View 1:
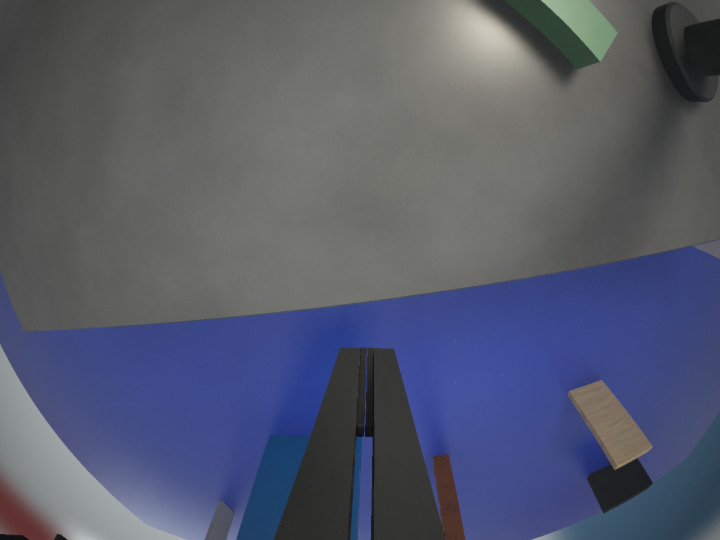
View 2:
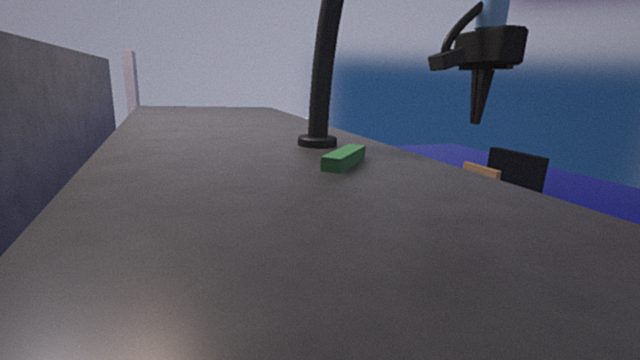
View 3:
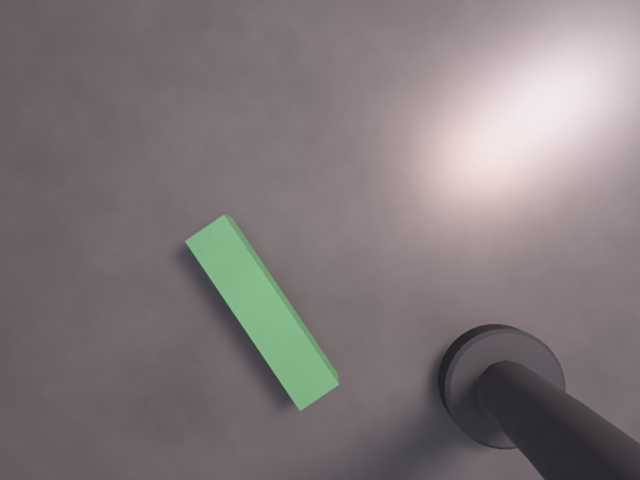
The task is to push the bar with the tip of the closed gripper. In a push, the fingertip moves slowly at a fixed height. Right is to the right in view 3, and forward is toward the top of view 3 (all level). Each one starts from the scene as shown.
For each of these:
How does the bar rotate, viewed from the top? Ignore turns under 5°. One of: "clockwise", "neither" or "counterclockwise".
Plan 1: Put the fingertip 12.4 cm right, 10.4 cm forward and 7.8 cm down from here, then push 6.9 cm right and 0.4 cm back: counterclockwise
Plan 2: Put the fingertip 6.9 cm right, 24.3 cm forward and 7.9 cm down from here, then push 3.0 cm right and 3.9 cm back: neither
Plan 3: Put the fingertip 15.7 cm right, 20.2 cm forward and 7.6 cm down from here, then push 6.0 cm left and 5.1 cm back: counterclockwise
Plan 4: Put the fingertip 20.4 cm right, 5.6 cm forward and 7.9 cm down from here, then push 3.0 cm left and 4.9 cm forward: neither
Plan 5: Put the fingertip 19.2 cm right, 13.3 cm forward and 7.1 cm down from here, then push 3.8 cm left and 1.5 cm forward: clockwise
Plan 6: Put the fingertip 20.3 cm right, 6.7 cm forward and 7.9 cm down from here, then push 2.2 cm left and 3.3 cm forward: neither
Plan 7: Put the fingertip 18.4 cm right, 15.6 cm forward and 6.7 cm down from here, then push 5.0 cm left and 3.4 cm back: clockwise
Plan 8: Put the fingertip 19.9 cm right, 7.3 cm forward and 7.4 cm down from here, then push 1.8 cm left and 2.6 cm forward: neither
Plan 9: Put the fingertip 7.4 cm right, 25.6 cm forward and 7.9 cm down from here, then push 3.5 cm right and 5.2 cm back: neither
